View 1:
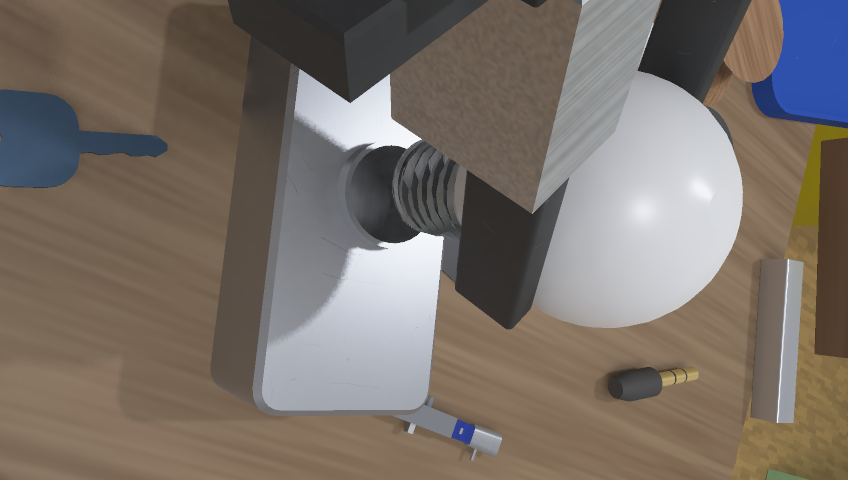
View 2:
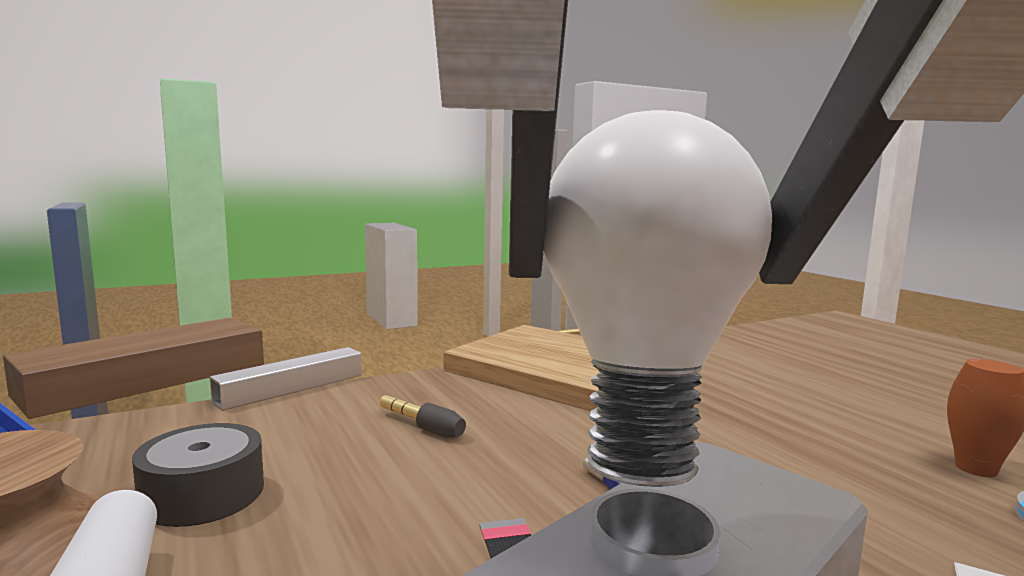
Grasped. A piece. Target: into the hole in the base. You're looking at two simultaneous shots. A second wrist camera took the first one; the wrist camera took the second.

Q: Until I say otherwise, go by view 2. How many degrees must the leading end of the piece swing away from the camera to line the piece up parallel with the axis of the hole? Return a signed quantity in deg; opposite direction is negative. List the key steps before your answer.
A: If it were straight, the piece would be seen about 64° from end-on
It's seen about 72° from end-on
Its back end leans 72 - 64 = 8° farther from the camera, so its leading end points closer to the camera
=> 8

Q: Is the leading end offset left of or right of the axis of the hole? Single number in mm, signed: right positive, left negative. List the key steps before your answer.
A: Leading end at [641, 468], hole at [654, 520]
Gap along the axis ≈ 12.9 mm
Pushed straight in, it lands at [638, 518]
Its miss has a component of 16.3 px left
Scale that way ≈ 4.33 px/mm
Offset = 16.3 / 4.33 = 3.8 mm
=> -3.8

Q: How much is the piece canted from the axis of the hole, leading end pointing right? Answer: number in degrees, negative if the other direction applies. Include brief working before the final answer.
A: Leading end at [641, 468]
50 mm back along its center line: [650, 255]
If it were straight, that would be at [655, 257]
The difference has a component of 5.7 px left
At about 4.55 px/mm, that's 5.7 / 4.55 = 1.3 mm
Its back end leans asin(1.3 / 50) = 1° that way, so its leading end points right
=> 1
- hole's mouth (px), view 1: [394, 194]
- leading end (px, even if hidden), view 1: [429, 185]
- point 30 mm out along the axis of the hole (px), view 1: [456, 186]
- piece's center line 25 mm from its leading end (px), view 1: [494, 190]
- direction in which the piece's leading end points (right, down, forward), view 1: [-0.60, -0.11, 0.79]
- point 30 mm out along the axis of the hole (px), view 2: [662, 401]
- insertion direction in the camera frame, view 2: [-0.02, 0.98, 0.19]
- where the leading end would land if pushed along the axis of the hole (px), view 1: [404, 189]

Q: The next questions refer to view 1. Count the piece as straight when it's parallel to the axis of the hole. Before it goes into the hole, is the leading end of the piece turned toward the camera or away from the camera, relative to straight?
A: toward

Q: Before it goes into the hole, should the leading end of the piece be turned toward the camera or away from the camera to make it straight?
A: away
